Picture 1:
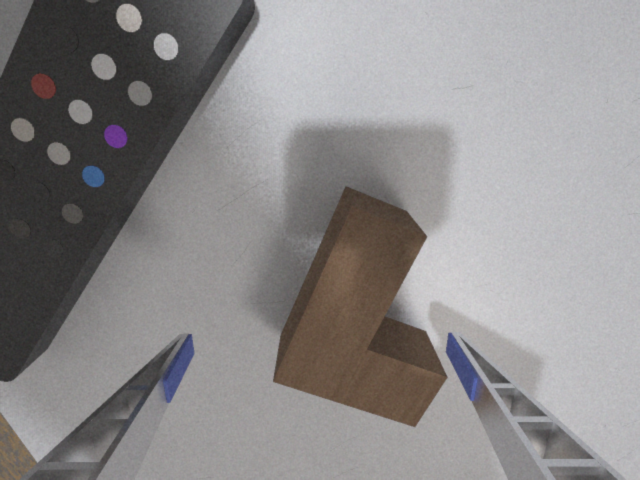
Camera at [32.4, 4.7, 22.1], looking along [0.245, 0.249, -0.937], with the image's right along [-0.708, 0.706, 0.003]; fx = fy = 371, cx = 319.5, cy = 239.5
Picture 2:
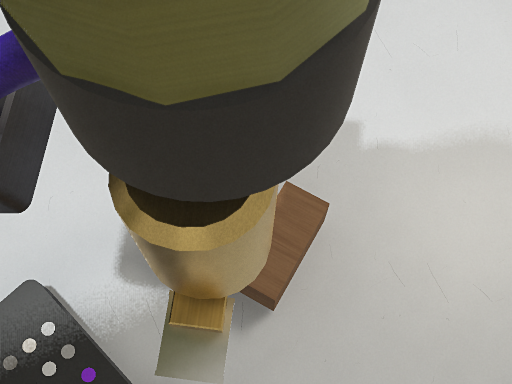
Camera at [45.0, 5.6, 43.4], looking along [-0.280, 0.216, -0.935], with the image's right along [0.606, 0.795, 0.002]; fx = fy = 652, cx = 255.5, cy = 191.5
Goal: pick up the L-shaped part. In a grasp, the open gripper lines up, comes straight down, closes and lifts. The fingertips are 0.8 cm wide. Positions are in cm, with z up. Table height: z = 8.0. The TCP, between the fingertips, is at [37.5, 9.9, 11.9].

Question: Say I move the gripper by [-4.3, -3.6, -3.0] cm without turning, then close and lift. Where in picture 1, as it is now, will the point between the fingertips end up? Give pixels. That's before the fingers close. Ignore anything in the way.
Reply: [334, 154]

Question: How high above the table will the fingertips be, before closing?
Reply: 1.0 cm

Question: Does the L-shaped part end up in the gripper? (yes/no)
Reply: no
